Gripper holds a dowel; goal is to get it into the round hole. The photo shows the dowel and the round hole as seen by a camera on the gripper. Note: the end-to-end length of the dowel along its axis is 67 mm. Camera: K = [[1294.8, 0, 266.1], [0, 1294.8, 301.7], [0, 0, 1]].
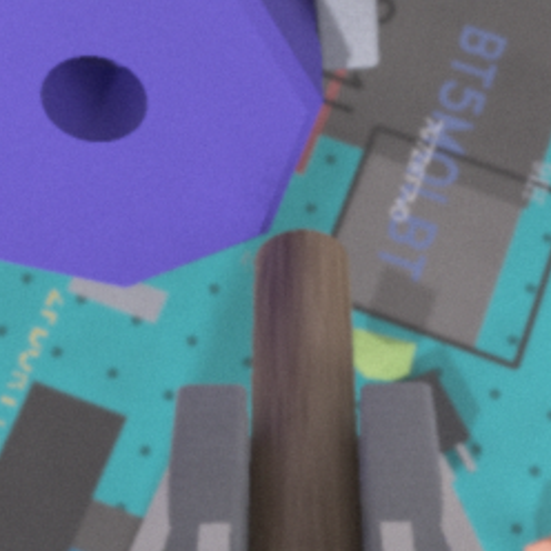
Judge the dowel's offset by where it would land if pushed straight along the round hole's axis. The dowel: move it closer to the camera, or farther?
Closer
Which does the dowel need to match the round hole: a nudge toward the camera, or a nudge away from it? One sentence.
It needs a nudge toward the camera.
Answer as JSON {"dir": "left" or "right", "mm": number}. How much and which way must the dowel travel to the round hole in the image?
{"dir": "left", "mm": 26.4}
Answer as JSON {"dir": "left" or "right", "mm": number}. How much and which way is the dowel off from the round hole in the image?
{"dir": "right", "mm": 26.4}
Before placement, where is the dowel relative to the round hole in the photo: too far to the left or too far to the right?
It's too far to the right.
